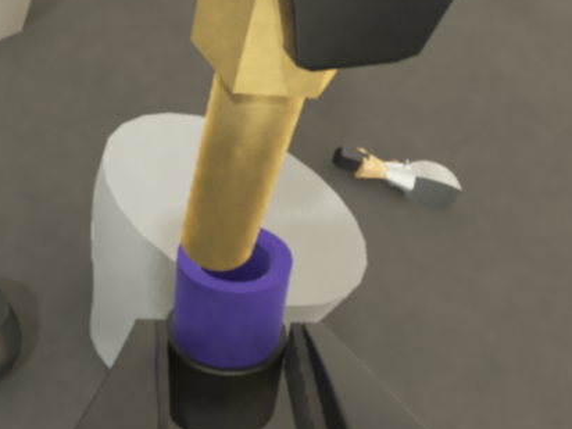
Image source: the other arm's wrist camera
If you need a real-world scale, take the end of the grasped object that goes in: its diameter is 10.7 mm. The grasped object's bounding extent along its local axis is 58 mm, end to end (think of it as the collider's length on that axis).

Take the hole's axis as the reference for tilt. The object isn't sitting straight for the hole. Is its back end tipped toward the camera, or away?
Toward

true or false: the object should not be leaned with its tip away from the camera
true

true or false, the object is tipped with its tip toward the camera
false

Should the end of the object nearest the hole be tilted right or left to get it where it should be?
right

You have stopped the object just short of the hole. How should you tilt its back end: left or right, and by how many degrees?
Left, 6°

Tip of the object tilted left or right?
Left

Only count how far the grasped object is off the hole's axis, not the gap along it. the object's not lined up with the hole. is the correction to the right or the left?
to the right

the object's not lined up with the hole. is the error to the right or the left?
to the left

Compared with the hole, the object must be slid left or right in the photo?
Right

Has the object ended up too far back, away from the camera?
No

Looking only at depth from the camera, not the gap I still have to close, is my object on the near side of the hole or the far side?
It's on the near side.

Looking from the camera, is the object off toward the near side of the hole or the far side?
Near side
